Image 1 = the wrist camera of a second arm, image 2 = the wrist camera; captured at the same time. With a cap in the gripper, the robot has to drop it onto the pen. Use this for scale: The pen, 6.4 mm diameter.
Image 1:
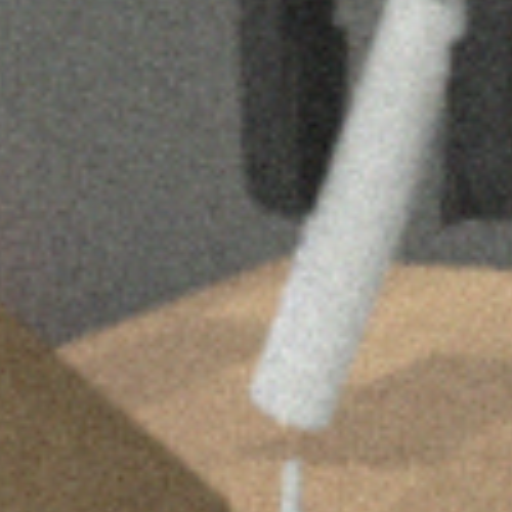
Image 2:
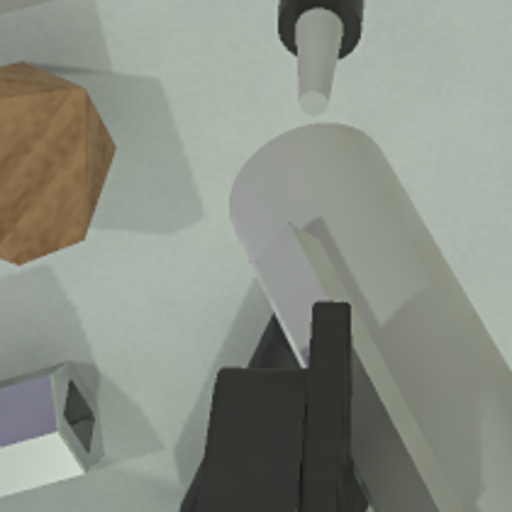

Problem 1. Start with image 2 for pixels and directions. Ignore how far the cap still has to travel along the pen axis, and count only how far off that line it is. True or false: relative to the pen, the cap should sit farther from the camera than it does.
False

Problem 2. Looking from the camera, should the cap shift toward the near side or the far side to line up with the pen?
Near side

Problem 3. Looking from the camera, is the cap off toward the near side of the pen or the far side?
Far side

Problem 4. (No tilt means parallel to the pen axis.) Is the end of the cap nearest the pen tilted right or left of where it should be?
left
